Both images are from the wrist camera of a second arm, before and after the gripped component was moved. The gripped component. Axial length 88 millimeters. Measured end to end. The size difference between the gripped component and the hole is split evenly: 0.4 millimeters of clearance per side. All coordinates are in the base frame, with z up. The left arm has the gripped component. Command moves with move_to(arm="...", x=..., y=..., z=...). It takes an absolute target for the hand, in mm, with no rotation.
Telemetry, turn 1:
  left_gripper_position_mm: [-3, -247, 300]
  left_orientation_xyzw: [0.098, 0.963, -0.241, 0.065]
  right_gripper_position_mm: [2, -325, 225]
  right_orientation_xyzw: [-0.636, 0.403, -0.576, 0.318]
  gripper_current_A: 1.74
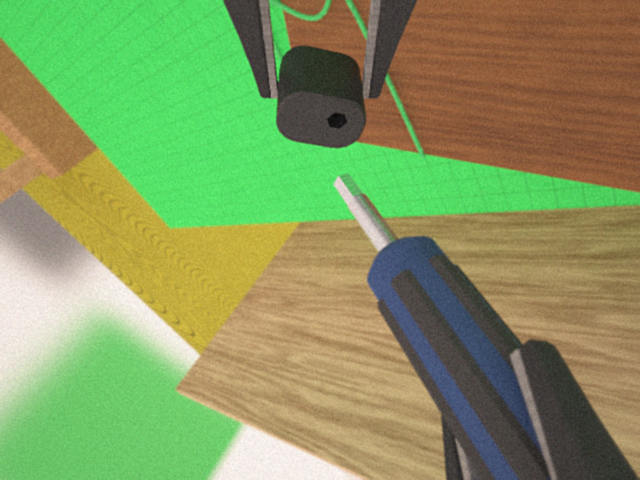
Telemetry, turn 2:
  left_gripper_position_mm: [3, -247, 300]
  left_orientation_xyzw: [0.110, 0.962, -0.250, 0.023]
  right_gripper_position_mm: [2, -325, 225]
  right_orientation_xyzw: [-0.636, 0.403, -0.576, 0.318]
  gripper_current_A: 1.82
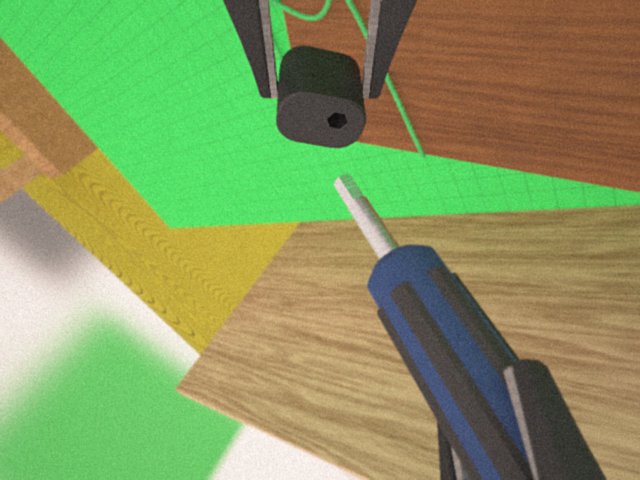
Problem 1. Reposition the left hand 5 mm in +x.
move_to(arm="left", x=8, y=-247, z=300)
